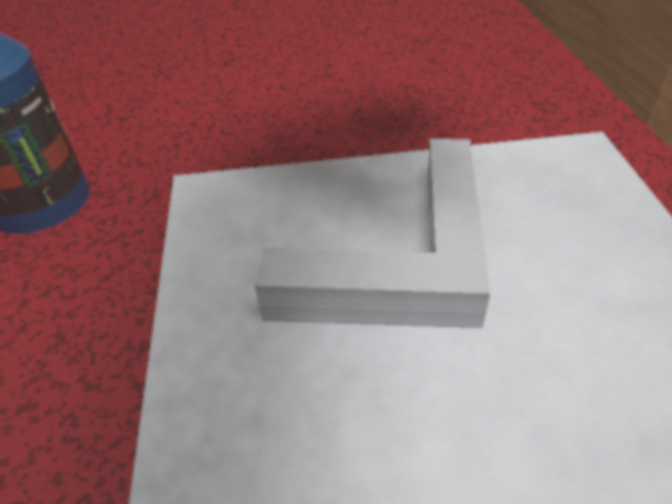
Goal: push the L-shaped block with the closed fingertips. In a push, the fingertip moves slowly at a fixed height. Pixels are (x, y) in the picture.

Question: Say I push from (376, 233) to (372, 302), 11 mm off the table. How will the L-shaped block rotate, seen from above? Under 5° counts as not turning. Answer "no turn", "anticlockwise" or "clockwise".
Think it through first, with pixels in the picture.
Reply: In the picture, it goes mostly down.
The center of mass is at (413, 247). Projected to the push's height, it's at (413, 252).
The push's line passes left of the center of mass.
Pushing down, left of the center of mass, turns it counterclockwise.
Answer: anticlockwise
